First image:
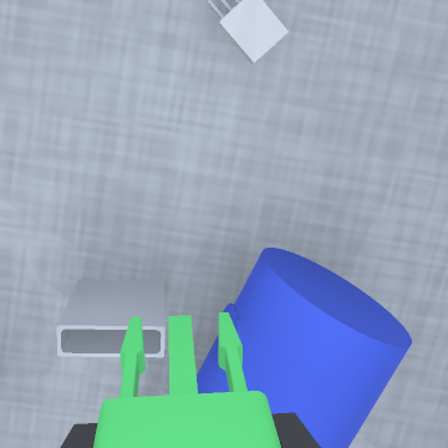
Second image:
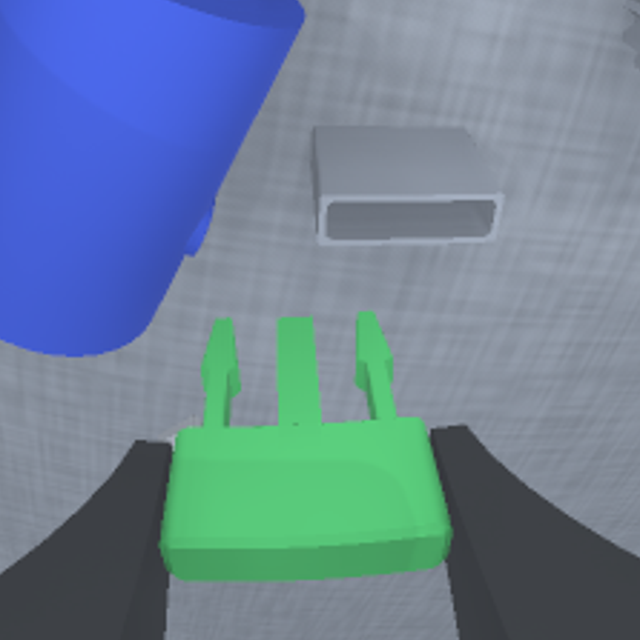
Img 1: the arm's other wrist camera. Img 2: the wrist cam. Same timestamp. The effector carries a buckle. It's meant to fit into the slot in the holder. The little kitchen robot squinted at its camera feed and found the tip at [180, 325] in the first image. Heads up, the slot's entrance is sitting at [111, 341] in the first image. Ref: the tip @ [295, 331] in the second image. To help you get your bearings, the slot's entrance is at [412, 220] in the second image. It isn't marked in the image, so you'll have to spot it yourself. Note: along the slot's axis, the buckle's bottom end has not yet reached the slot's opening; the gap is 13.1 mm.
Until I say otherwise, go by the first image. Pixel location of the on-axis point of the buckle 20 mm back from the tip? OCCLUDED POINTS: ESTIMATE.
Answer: [183, 387]
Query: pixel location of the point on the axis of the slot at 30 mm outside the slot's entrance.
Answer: [93, 425]
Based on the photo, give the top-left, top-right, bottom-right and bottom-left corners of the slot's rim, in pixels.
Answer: [60, 329], [161, 330], [160, 353], [61, 353]
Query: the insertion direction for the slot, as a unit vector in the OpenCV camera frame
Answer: [-0.02, -0.15, 0.99]
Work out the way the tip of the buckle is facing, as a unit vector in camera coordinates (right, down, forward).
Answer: [-0.02, -0.22, 0.97]
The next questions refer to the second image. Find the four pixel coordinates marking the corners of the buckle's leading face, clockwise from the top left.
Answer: [214, 318], [374, 310], [373, 341], [218, 349]
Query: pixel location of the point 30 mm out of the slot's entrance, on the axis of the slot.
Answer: [448, 335]
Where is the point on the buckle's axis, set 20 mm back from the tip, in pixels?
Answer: [299, 414]
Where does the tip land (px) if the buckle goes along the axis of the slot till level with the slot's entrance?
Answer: [293, 283]
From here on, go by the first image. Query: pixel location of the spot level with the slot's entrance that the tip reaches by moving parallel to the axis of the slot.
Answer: [178, 299]
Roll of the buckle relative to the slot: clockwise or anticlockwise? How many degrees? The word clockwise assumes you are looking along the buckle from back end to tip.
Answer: 4.2° anticlockwise
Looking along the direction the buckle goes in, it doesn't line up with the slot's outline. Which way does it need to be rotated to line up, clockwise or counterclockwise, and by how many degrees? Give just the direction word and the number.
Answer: clockwise 4.2
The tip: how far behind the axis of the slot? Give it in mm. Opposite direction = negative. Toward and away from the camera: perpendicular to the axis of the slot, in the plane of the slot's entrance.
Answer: -15.3
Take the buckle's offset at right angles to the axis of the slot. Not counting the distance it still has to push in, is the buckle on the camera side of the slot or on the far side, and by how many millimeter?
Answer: On the camera side, 15.3 mm.
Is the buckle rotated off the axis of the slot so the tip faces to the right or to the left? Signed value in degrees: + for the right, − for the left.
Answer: 0.0
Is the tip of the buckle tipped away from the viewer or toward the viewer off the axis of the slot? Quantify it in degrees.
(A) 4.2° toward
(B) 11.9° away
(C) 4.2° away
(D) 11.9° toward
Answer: A
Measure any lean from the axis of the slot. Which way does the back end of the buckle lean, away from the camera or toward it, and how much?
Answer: Away from the camera, 4.2 degrees.
